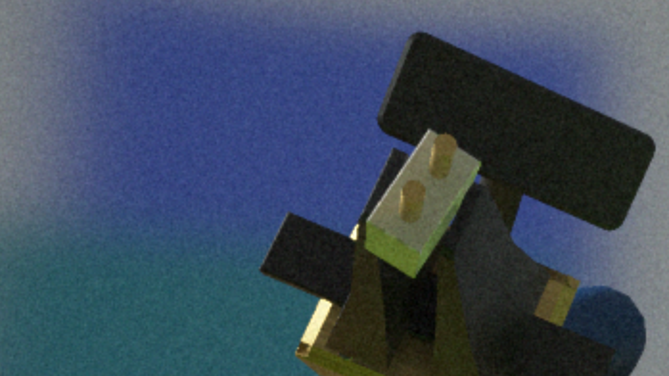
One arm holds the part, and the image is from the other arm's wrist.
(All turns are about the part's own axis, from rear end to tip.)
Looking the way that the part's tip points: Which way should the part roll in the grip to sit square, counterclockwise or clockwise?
Clockwise

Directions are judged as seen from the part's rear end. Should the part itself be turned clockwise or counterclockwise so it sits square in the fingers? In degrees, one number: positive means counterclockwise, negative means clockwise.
-8.1

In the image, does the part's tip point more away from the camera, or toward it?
Toward

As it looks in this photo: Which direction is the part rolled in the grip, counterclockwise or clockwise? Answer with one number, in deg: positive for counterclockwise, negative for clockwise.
-8.1
